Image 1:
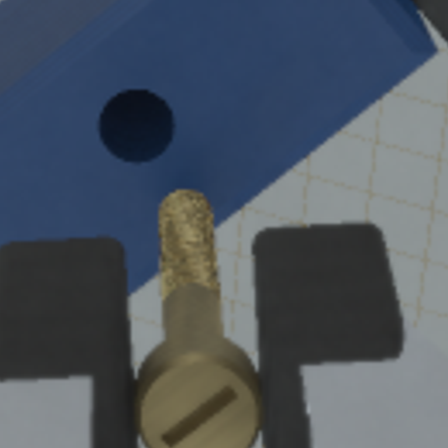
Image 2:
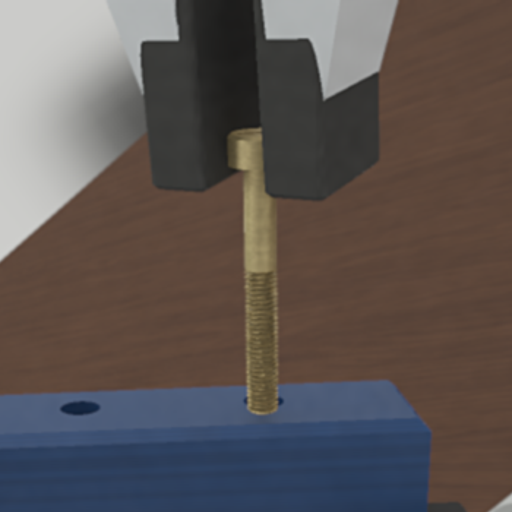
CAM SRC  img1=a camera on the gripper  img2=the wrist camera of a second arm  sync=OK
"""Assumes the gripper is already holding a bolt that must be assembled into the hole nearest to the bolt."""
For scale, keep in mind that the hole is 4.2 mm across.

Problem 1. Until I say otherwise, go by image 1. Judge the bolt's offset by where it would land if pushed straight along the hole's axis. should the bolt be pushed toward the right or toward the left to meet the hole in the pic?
toward the left

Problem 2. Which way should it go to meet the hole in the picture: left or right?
Left

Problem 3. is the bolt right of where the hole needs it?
yes

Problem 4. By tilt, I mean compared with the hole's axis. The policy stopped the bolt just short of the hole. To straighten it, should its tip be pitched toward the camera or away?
Its tip should be pitched away from the camera.

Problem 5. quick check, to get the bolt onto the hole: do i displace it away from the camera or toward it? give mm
toward the camera, 4.7 mm

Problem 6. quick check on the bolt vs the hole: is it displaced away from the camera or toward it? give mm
away from the camera, 4.7 mm

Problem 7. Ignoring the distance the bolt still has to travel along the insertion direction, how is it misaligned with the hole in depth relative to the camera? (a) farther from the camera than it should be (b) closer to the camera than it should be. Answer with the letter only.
a
